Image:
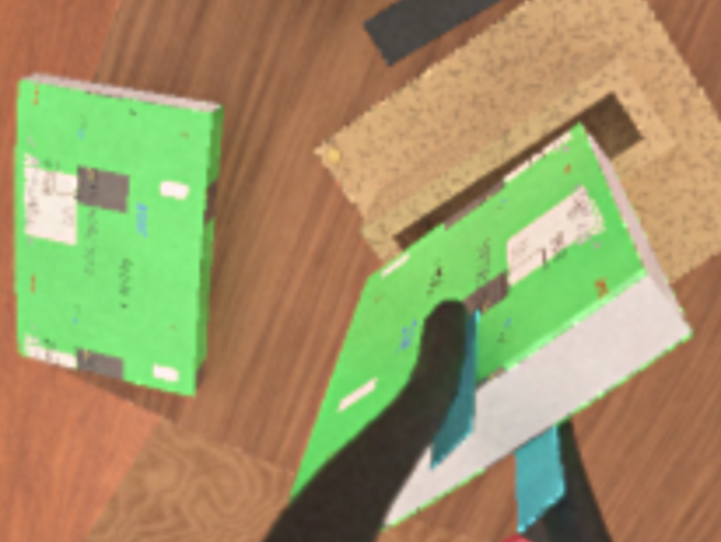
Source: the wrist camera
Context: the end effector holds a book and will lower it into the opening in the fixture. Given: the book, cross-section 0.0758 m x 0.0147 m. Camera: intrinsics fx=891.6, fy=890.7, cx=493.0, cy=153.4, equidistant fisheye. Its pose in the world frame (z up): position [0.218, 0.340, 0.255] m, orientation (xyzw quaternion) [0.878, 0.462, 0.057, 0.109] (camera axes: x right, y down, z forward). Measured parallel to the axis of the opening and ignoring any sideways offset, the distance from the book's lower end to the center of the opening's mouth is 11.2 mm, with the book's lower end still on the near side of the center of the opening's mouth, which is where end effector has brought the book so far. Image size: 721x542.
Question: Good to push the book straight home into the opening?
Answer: No. Roll the book 2.9° clockwise, as seen from its tail end. Move the book 8.8 mm to the right and 6.3 mm nearer to the camera. Then slide it straight in.
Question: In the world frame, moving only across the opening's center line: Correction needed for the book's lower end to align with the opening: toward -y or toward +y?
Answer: +y
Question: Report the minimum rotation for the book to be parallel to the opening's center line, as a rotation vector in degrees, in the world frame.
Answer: [0, 0, 0]
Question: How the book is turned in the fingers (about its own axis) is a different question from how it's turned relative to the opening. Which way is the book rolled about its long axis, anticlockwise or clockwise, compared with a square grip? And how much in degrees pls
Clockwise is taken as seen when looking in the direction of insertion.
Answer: 11.9° clockwise
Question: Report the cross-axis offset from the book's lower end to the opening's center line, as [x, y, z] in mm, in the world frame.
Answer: [-0.5, 10.8, 0.0]
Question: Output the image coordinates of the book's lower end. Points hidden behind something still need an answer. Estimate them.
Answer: (486, 222)
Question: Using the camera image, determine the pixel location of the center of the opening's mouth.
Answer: (516, 188)
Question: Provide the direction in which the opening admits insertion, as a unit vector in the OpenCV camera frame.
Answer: [0.00, -0.24, 0.97]
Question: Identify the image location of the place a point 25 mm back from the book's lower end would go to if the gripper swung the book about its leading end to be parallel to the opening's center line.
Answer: (486, 253)
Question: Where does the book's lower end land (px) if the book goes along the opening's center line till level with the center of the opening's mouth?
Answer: (487, 210)
